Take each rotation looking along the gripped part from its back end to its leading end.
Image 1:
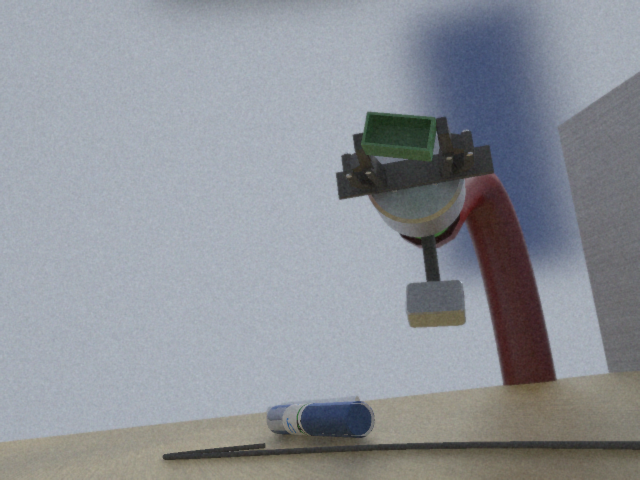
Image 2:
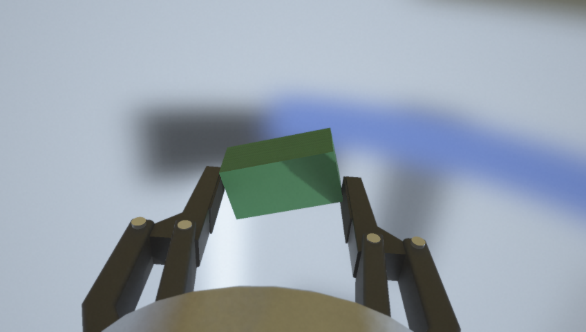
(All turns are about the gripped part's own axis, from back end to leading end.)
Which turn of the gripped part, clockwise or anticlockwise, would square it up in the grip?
Clockwise

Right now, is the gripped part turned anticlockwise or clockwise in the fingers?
Anticlockwise
